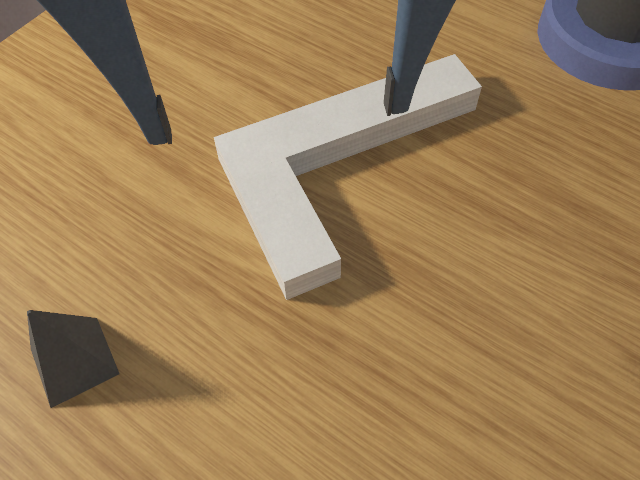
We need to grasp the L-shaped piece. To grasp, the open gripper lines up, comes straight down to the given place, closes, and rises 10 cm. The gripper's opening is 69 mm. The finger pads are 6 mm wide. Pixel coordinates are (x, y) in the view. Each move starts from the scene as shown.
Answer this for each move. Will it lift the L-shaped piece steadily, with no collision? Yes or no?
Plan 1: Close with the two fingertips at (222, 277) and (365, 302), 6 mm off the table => No
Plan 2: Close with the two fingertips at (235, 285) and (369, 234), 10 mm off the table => Yes
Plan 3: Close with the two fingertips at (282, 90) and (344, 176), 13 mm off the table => Yes
